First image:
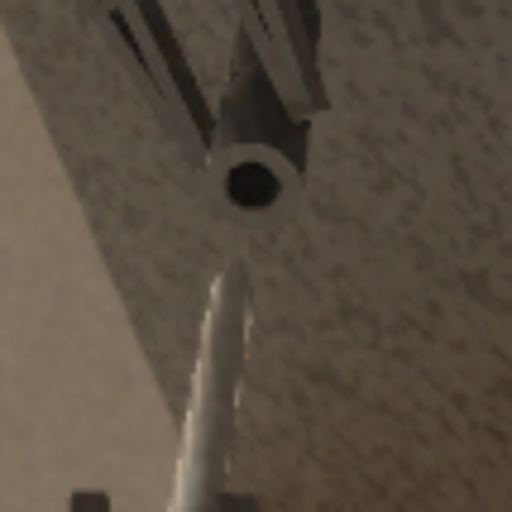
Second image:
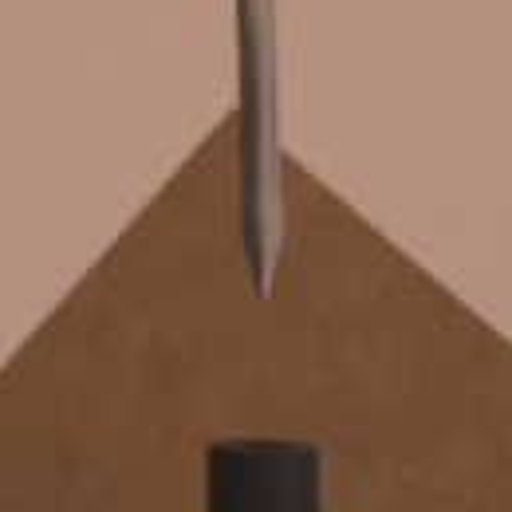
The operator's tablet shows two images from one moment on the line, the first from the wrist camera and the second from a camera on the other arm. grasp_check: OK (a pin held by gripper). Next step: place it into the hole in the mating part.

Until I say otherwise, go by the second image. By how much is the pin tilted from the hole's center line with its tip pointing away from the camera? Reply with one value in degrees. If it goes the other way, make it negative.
0.0
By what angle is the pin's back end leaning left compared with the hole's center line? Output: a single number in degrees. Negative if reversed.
0.0
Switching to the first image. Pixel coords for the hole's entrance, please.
(252, 187)
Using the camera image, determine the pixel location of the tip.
(238, 257)
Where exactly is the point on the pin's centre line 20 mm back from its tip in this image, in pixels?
(220, 366)
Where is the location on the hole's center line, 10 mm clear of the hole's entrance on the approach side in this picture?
(245, 231)
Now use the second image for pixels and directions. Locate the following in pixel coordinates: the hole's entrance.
(261, 445)
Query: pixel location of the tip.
(262, 300)
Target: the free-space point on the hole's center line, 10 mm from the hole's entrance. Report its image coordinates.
(260, 348)
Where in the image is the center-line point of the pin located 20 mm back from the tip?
(258, 122)
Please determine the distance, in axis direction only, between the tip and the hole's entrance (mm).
15.1
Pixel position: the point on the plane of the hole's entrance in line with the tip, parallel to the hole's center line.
(265, 445)
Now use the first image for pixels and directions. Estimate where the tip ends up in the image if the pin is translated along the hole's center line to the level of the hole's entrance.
(250, 188)
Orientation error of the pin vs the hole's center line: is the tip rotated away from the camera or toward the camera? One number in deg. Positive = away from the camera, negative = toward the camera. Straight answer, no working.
0.0
